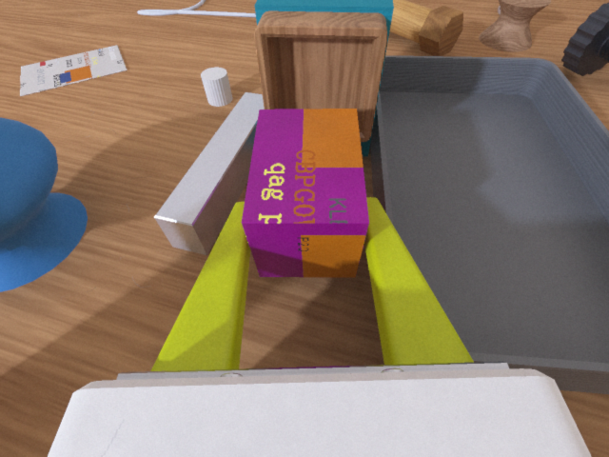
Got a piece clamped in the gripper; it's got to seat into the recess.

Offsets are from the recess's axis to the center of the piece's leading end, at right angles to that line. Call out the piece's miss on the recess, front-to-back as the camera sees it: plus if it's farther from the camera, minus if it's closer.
+12.4 mm

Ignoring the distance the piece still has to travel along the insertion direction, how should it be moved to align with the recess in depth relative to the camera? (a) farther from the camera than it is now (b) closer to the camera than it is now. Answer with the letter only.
b

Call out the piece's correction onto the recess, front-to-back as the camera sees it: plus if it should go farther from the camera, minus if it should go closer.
-12.4 mm

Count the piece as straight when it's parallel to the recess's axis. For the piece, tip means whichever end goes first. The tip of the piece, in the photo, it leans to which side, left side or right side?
left

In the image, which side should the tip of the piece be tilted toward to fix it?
Right

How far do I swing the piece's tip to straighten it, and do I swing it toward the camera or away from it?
3°, away from the camera

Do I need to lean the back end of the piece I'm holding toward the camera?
Yes.

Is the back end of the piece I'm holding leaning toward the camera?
No.
